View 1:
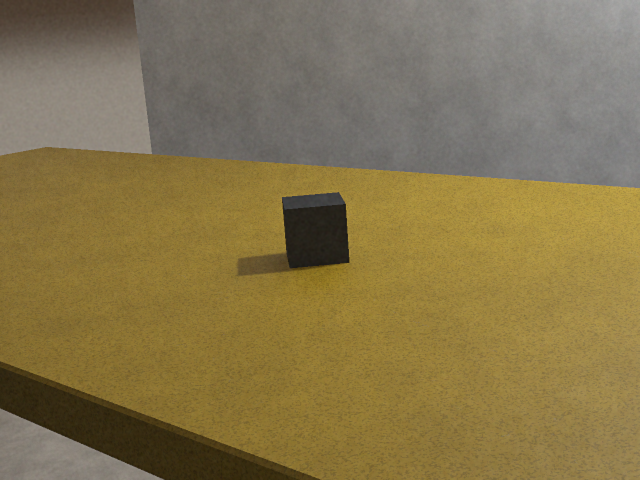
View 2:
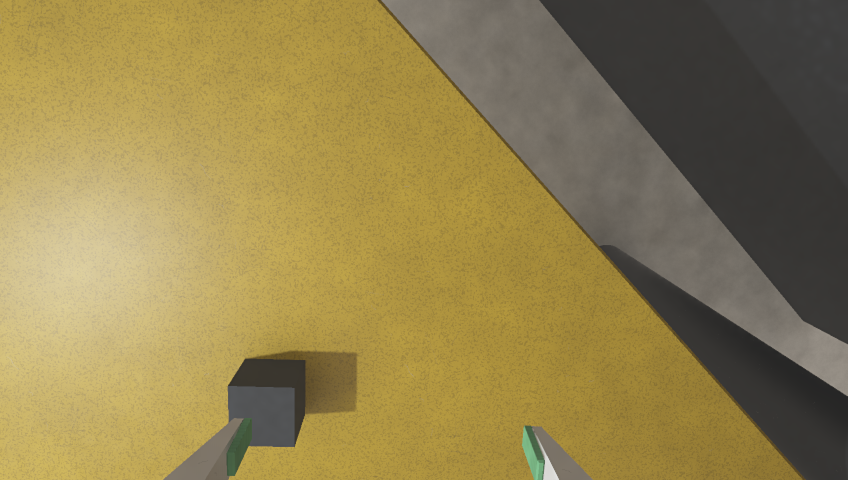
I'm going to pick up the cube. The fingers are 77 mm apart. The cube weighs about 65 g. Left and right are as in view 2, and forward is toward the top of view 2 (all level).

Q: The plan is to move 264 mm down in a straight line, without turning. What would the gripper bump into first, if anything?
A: The table
